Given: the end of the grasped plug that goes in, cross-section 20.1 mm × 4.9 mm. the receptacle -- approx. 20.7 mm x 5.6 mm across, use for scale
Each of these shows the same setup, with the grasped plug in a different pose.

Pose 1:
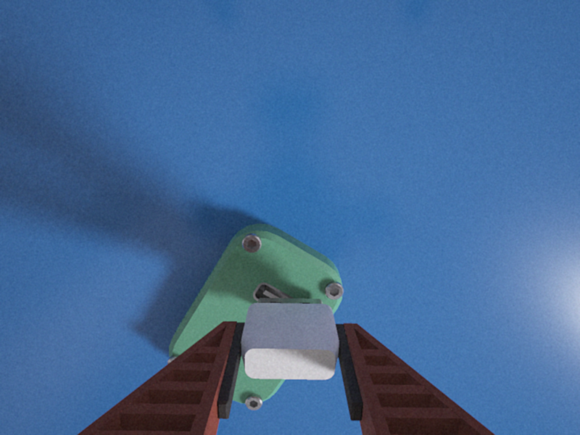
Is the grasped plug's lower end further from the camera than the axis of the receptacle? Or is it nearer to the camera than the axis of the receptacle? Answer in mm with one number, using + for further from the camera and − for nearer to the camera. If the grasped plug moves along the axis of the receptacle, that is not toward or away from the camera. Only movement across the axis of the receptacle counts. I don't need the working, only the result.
-1

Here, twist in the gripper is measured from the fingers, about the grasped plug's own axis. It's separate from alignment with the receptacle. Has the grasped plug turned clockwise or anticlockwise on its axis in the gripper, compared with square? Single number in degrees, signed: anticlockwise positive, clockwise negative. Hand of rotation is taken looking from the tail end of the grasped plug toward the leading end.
0

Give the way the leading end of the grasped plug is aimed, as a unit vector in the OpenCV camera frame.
[0.00, -0.27, 0.96]

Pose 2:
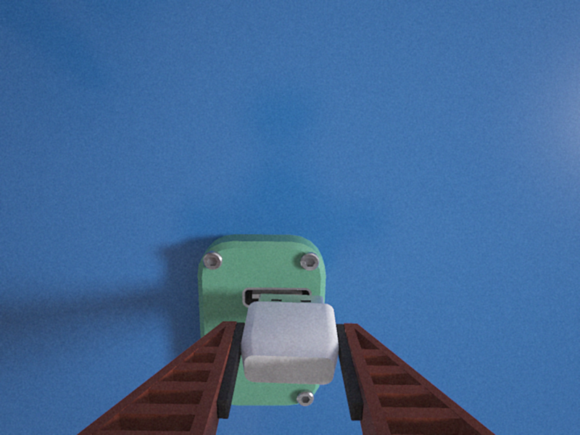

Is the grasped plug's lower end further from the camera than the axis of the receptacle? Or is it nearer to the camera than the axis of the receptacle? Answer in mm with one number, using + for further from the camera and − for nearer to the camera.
0

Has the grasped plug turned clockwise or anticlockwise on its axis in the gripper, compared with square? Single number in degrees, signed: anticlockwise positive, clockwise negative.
0

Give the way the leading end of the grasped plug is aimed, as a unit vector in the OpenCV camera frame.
[0.02, -0.38, 0.92]

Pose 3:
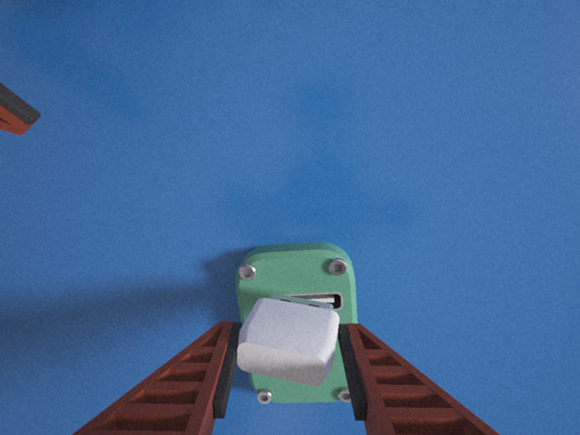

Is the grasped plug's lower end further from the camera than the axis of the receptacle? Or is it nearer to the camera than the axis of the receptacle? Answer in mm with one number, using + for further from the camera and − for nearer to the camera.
-4

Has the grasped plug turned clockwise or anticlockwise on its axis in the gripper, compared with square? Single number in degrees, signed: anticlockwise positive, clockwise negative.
-4

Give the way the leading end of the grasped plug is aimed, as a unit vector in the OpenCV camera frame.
[0.20, -0.28, 0.94]

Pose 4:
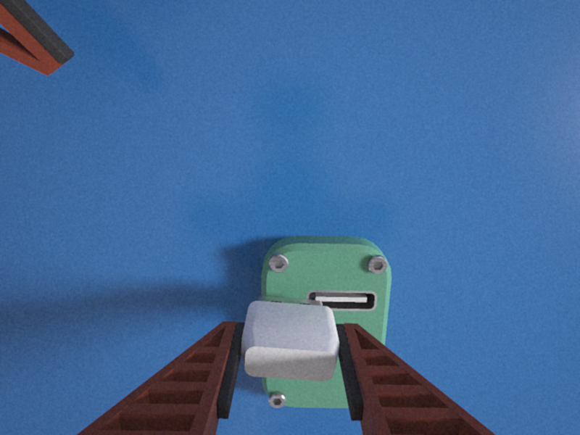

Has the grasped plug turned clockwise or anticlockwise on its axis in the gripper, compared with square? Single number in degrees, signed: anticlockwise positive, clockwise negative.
-4

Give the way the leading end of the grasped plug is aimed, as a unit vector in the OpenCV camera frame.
[0.00, -0.27, 0.96]

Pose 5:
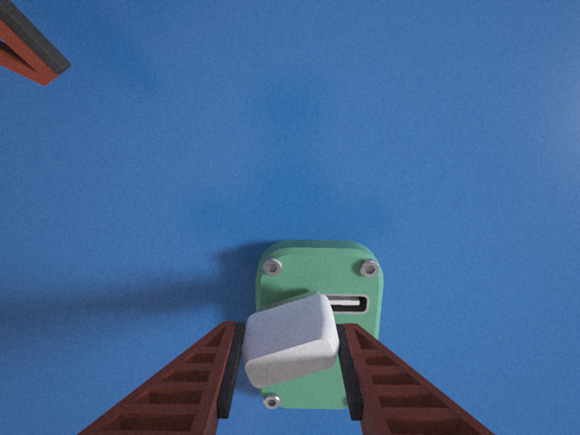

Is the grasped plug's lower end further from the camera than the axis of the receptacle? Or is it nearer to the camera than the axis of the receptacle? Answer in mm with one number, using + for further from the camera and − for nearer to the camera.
-2

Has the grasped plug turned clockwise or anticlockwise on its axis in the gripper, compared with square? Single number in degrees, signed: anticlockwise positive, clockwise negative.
20

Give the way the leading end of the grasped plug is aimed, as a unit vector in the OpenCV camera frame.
[0.00, -0.27, 0.96]

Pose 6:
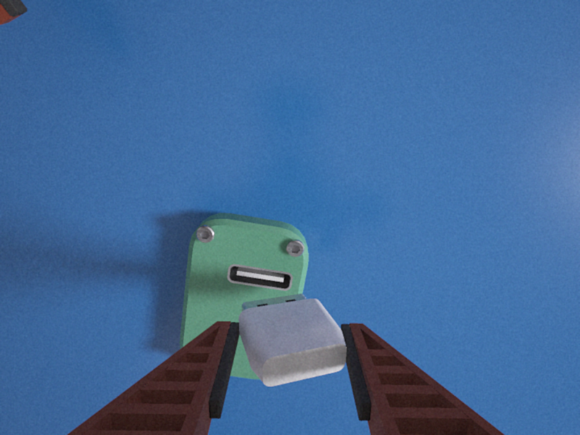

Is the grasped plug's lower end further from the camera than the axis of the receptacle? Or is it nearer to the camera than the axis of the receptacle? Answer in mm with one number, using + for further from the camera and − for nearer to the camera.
3

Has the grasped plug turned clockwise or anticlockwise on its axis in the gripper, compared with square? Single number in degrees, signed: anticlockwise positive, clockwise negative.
0

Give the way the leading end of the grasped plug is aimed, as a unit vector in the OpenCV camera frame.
[-0.32, -0.30, 0.90]

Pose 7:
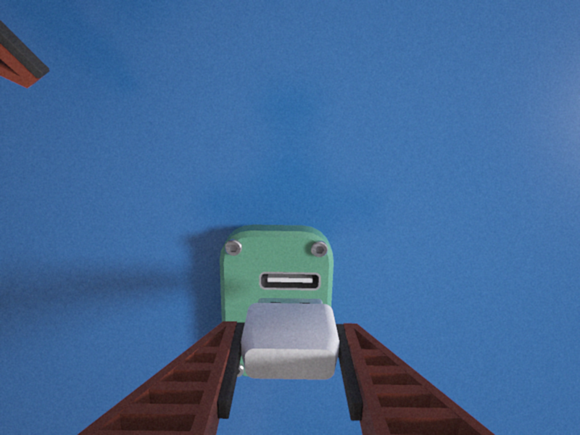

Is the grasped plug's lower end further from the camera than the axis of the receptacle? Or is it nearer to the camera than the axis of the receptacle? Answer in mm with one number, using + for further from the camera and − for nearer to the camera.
0

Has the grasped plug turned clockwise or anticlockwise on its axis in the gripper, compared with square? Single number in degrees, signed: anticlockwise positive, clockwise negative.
0

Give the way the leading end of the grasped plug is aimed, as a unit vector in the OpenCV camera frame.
[0.00, -0.27, 0.96]

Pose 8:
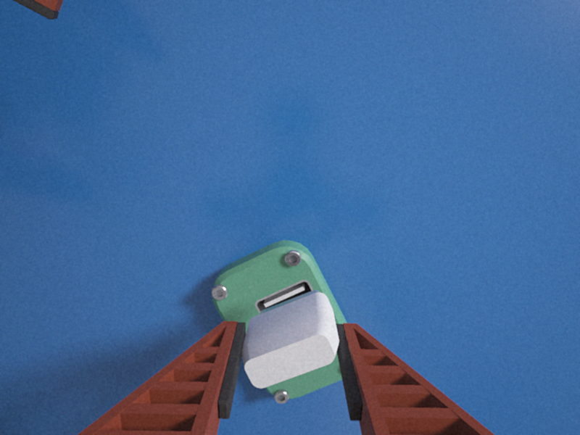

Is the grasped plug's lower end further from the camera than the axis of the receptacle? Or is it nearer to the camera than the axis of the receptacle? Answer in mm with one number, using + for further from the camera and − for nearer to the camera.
-7

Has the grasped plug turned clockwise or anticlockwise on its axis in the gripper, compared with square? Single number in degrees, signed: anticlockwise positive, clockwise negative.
24

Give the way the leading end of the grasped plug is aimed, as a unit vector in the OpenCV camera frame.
[0.02, -0.23, 0.97]
